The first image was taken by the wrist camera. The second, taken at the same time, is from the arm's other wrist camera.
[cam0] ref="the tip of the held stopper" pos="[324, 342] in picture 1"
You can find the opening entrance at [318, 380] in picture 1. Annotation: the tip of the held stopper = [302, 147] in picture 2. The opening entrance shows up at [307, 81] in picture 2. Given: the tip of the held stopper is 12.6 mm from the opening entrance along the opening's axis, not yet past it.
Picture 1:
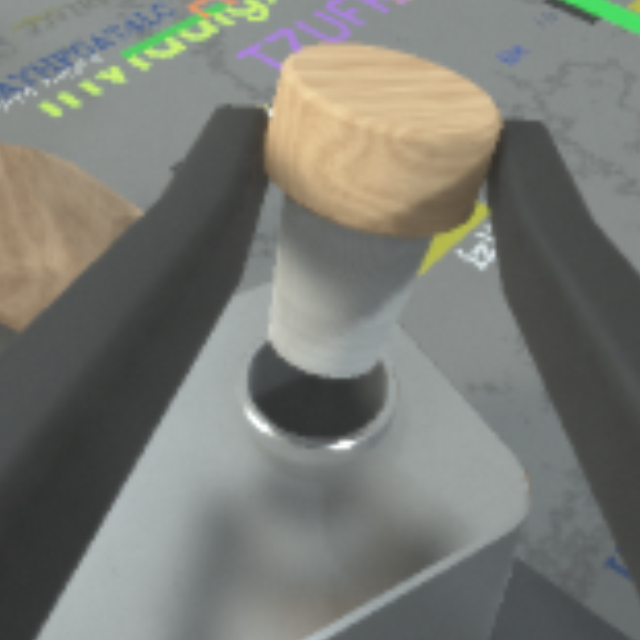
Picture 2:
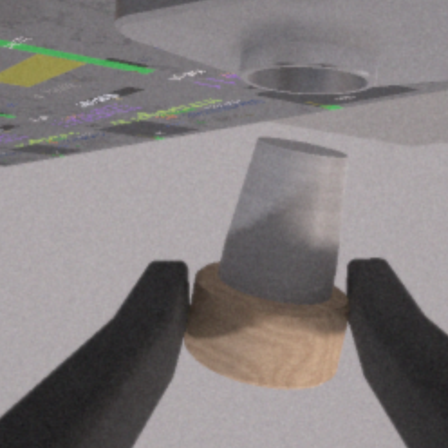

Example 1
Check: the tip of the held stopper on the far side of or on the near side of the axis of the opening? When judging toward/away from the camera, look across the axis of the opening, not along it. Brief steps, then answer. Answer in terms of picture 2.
Picture 2: tip at [302, 147], opening at [307, 81]
Picture 1: tip at [324, 342], opening at [318, 380]
Let g be the gap along the axis, d the offset away from picture 2's camera, and s the offset to the right in picture 2
s ≈ 0.0 mm
In picture 2 it looks 11.6 mm out along the axis: 0.98 g + 0.21 d = 11.6
In picture 1 it looks 5.5 mm out along the axis: 0.65 g + 0.76 d - 0.04 s = 5.5
Solving: g = 12.6 mm, d = -3.5 mm
Answer: Near side
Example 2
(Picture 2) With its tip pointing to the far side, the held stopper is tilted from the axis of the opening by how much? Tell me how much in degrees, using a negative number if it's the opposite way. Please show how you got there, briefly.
If it were straight, the held stopper would be seen about 82° from end-on
It's seen about 96° from end-on
Its rear end leans 96 - 82 = 14° to the far side, so its tip points to the near side
Answer: -14
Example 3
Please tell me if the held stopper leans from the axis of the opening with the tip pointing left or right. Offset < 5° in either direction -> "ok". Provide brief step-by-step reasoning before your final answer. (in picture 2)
Tip at [302, 147]
30 mm back along its center line: [270, 302]
If it were straight, that would be at [291, 312]
The difference has a component of 22.3 px left
At about 5.37 px/mm, that's 22.3 / 5.37 = 4.2 mm
Its rear end leans asin(4.2 / 30) = 8° that way, so its tip points right
Answer: Right
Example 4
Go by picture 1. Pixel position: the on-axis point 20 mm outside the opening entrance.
[329, 288]
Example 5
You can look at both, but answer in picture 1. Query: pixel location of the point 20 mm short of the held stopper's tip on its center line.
[356, 224]
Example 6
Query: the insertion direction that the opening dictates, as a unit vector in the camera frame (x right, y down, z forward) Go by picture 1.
[-0.10, 0.80, 0.60]
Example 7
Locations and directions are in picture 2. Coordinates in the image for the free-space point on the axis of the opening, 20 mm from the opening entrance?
[299, 189]
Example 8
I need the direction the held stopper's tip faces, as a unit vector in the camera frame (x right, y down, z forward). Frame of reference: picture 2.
[0.18, -0.94, -0.28]
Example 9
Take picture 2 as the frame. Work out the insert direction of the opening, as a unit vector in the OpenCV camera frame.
[0.06, -1.00, -0.03]
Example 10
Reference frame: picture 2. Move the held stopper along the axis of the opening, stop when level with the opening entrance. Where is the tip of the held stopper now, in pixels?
[307, 76]
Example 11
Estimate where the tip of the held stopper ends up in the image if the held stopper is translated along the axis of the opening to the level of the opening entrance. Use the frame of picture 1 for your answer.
[317, 398]
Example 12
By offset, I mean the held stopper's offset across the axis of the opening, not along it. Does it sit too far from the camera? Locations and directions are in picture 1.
No.
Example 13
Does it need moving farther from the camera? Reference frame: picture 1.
Yes.
